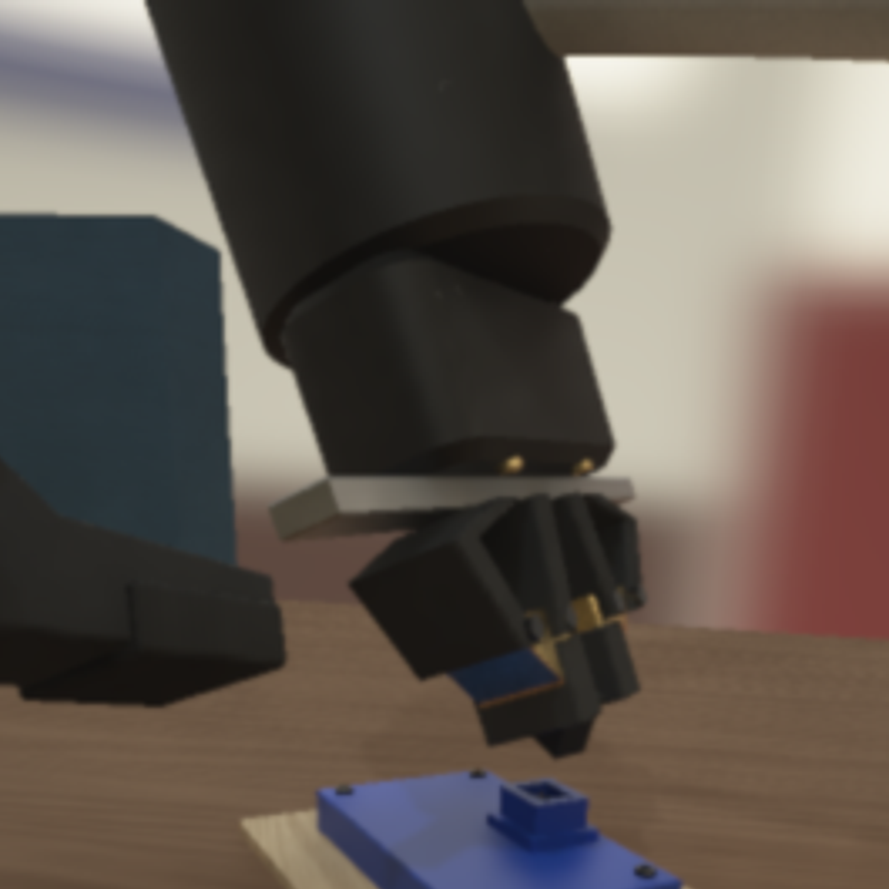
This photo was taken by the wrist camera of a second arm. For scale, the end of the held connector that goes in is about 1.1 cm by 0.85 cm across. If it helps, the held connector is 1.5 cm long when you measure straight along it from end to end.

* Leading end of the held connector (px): (554,742)
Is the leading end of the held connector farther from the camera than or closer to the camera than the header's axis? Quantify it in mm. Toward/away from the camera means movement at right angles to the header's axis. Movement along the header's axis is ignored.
Hard to tell from this view: probably between 10 mm closer and 1 mm farther. A closer look or another angle would help.
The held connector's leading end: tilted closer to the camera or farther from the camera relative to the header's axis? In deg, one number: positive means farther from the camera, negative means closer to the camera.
20
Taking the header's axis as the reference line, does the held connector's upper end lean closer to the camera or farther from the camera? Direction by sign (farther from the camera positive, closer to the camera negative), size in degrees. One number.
-20
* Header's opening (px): (543,790)
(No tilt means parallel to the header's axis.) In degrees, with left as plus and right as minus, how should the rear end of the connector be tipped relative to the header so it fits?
+12°
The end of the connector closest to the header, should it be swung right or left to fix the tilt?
It should be swung right.
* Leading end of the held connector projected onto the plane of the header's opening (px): (551,793)
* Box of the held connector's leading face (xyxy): [524, 725, 583, 761]
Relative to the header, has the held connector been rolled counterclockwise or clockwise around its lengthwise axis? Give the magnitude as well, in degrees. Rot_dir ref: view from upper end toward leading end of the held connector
Can't tell exactly from this view: probably between 5° clockwise and 27° counterclockwise. A closer look or another angle would help.
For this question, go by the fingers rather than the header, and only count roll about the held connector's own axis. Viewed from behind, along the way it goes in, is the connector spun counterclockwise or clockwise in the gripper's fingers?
clockwise
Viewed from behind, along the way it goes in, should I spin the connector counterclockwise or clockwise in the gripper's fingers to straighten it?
counterclockwise
